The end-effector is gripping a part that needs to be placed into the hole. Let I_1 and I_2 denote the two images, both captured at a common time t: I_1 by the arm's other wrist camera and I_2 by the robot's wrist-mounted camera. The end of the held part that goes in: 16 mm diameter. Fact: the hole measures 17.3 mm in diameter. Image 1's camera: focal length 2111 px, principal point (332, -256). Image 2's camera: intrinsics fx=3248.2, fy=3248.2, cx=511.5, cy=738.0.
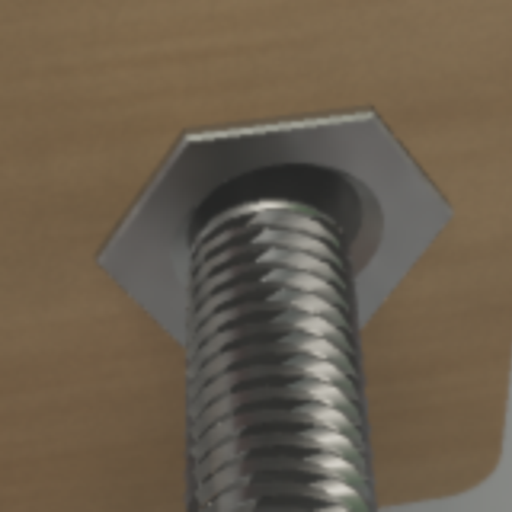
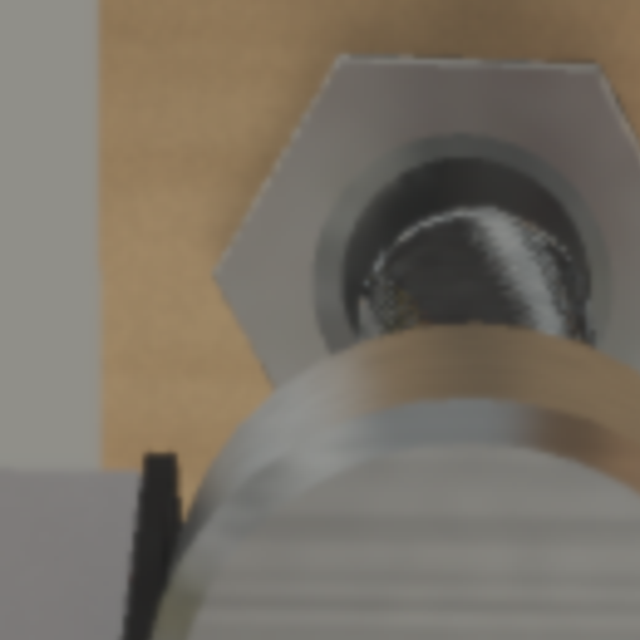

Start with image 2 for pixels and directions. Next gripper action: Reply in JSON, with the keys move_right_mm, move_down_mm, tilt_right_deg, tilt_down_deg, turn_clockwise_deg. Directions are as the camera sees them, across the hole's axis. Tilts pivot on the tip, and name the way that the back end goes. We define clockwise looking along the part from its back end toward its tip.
{"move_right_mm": -1.5, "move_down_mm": -1.7, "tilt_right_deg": -8, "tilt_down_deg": -6, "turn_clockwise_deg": 0}
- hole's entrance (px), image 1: (278, 240)
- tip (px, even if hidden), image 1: (269, 259)
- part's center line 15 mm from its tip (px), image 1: (275, 378)
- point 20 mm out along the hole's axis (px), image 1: (319, 410)
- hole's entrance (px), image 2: (461, 287)
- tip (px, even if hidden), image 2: (475, 320)
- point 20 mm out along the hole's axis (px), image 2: (413, 331)
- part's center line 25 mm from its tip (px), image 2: (473, 426)
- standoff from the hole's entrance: 0.4 cm
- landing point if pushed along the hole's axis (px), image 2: (483, 312)
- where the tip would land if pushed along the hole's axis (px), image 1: (263, 231)
